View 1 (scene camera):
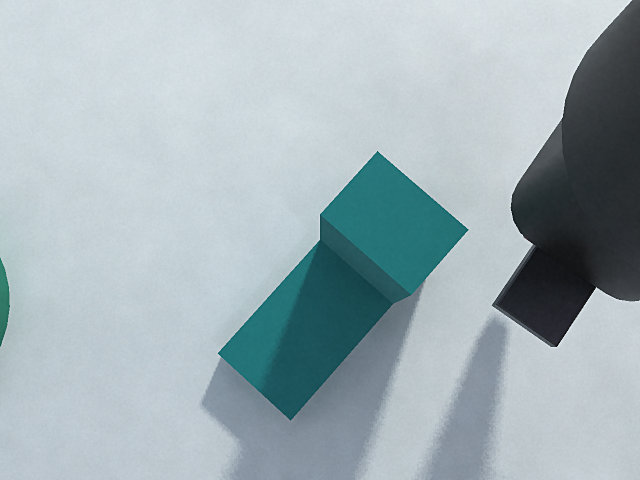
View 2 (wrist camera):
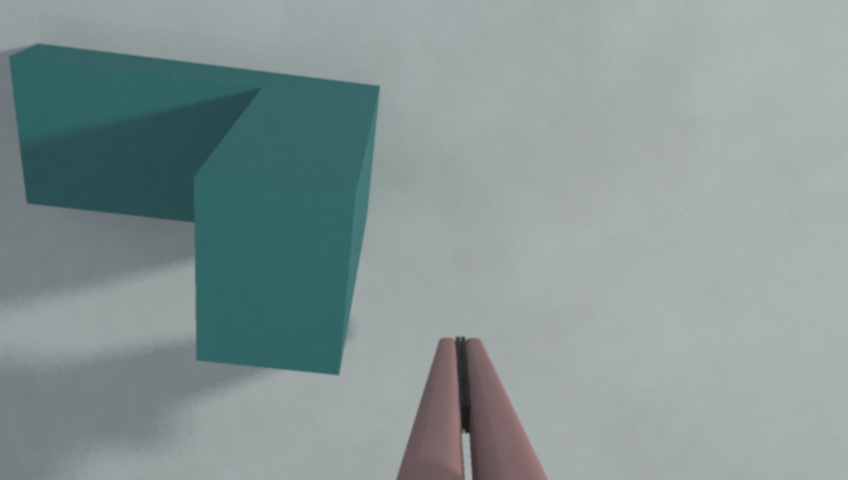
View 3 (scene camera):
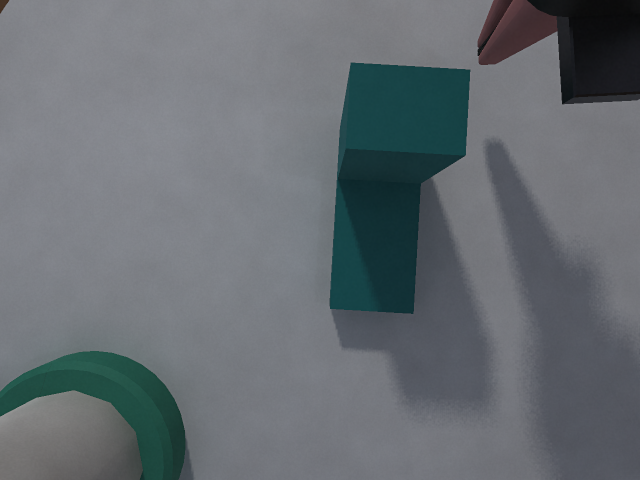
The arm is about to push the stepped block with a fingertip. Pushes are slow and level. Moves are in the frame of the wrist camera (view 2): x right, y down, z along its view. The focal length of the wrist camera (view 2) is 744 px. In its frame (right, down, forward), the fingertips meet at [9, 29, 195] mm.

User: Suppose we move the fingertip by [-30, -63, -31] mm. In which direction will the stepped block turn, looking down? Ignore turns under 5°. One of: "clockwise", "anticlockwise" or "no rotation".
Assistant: anticlockwise

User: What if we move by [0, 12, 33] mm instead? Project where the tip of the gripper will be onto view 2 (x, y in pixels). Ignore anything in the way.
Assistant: [454, 370]

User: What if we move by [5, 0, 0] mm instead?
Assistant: [480, 348]
